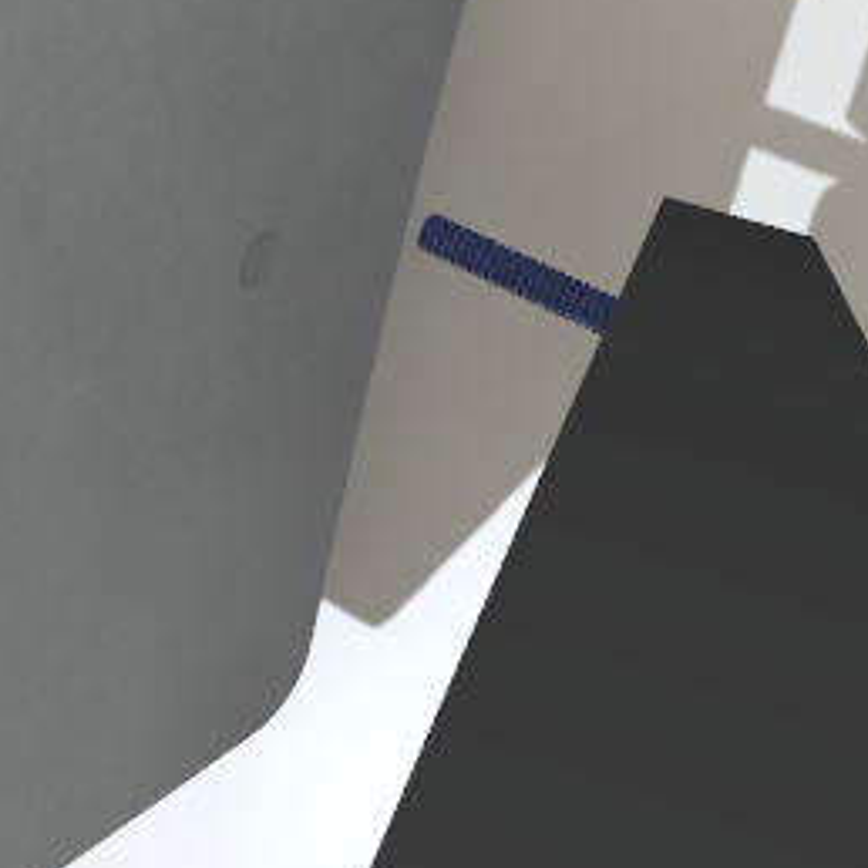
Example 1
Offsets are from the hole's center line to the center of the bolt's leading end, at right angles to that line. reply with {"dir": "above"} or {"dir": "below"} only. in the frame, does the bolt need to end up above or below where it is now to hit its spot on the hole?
{"dir": "below"}
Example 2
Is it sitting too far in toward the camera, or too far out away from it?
Too far out away from it
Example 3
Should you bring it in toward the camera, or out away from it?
In toward the camera
